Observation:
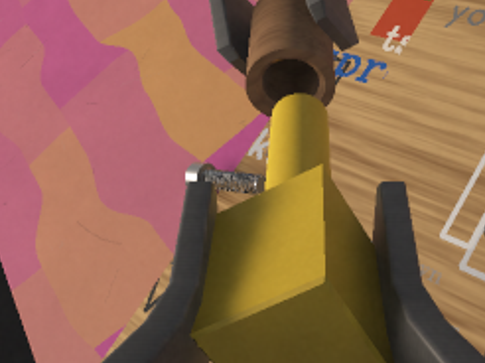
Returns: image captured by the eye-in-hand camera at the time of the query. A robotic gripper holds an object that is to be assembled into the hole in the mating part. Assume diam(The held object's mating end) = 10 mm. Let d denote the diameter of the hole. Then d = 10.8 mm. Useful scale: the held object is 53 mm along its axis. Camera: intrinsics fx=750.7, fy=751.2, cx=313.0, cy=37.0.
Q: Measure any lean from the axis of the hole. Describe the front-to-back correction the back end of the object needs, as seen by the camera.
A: Leaning away from the camera

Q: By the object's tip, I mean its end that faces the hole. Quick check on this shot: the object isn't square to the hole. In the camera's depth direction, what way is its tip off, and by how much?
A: Away from the camera, 9°
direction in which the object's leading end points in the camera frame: [-0.01, -0.40, 0.92]
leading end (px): (299, 118)
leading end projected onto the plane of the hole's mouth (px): (299, 85)
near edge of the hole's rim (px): (290, 62)
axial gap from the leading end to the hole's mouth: 10 mm

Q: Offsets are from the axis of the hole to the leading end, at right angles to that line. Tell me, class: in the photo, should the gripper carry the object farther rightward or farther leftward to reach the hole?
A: It should carry it farther leftward.

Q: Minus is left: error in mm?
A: 2 mm
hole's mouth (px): (290, 86)
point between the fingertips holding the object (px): (296, 219)
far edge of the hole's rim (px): (290, 109)

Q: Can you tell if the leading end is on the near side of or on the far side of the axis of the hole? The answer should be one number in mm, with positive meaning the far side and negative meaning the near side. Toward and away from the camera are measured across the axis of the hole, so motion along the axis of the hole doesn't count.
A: 0
